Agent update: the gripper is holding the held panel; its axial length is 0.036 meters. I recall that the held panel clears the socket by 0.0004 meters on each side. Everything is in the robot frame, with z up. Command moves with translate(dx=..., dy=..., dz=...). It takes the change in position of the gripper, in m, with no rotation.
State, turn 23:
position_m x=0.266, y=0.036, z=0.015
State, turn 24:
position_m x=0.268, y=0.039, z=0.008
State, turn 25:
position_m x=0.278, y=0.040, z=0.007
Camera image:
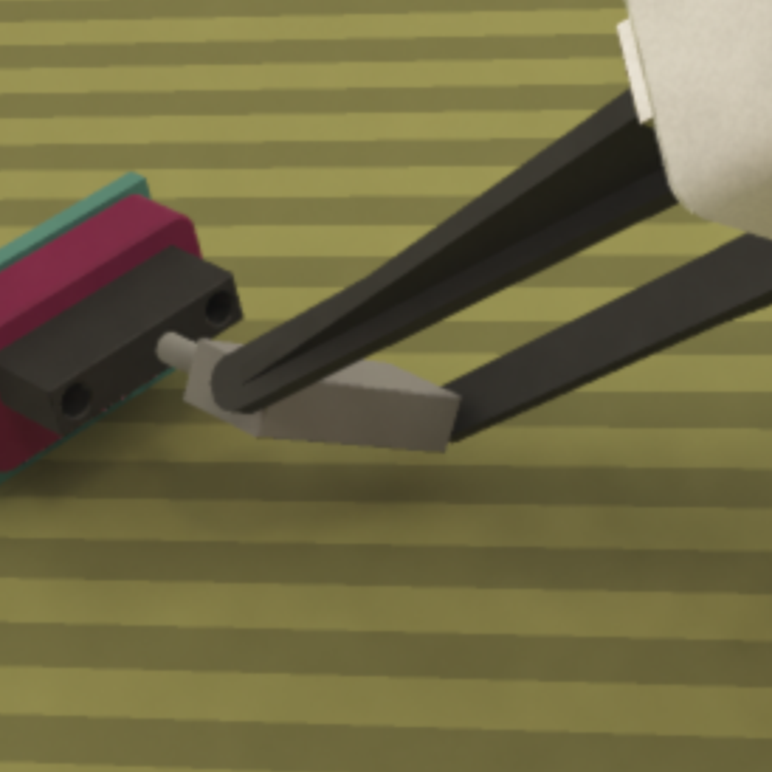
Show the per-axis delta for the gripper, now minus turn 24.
x=0.010, y=0.001, z=-0.001

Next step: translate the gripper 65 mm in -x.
translate(dx=-0.065, dy=0.000, dz=0.000)
